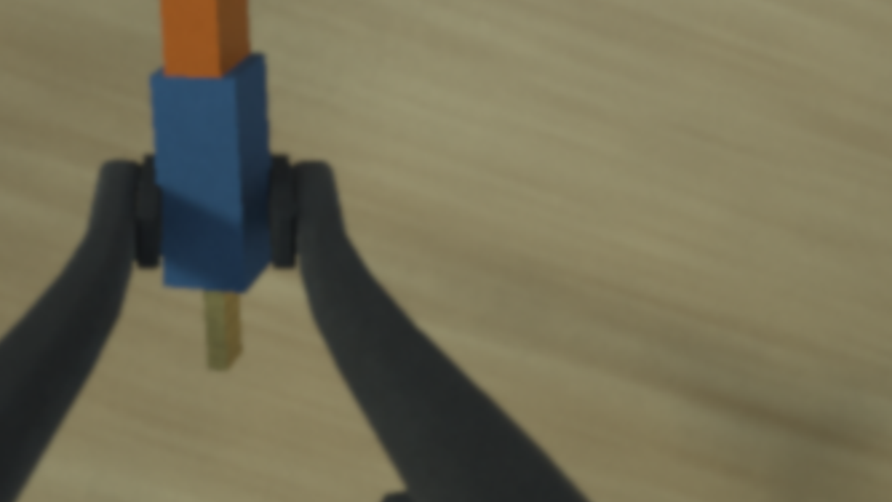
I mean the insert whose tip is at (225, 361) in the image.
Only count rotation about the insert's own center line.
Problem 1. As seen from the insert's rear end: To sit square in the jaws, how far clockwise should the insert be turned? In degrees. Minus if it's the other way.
-19

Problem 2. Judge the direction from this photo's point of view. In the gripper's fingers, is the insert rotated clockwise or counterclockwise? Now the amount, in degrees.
19 degrees clockwise
